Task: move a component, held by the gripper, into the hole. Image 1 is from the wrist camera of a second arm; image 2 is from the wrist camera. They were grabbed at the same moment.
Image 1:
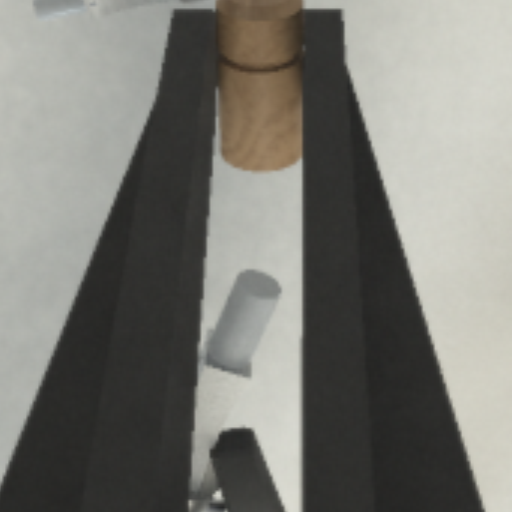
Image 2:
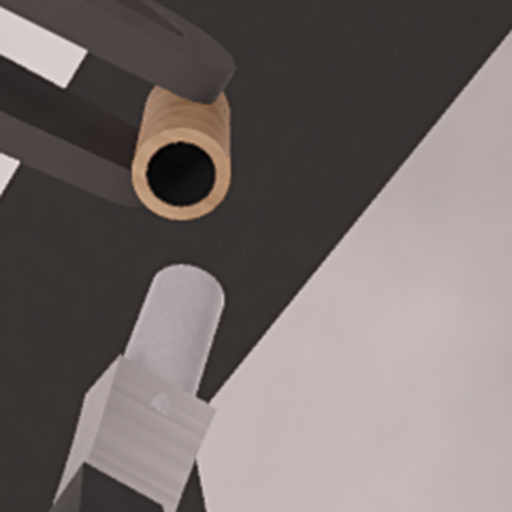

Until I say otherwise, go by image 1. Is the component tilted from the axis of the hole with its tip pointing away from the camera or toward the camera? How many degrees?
1° away
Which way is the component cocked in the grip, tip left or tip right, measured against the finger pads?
right
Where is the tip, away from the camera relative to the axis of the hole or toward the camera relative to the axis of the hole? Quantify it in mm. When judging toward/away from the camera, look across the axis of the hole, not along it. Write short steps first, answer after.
Image 1: tip at [259, 283], hole at [262, 149]
Image 2: tip at [188, 290], hole at [180, 174]
Let g be the gap along the axis, d the offset away from image 1's camera, and s the offset to the right in image 1
s ≈ -0.8 mm
In image 1 it looks 20.2 mm out along the axis: 0.85 g - 0.52 d = 20.2
In image 2 it looks 1.9 mm across the axis (right is positive): 0.88 d + 0.47 s = 1.9
Solving: g = 25.3 mm, d = 2.6 mm
Answer: 2.6 mm away
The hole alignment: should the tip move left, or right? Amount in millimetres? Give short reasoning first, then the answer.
Tip at [259, 283], hole at [262, 149]
Gap along the axis ≈ 25.1 mm
Pushed straight in, it lands at [256, 140]
Its miss has a component of 5.4 px left
Scale that way ≈ 7.2 px/mm
Offset = 5.4 / 7.2 = 0.8 mm
Answer: 0.8 mm right
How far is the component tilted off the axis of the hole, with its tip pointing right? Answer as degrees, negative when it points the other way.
21
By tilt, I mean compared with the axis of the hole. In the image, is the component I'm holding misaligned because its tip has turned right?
Yes
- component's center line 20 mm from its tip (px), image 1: [217, 380]
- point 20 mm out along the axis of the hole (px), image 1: [264, 266]
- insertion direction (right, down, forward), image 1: [0.00, -0.93, -0.36]
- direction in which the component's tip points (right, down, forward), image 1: [0.36, -0.88, -0.30]
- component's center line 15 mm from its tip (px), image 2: [147, 409]
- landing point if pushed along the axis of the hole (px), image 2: [195, 190]
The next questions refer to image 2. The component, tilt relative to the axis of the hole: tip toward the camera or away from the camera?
toward
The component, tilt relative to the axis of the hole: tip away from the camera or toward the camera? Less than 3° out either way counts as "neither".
toward
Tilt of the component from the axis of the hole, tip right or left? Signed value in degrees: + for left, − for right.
-11
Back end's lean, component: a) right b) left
b
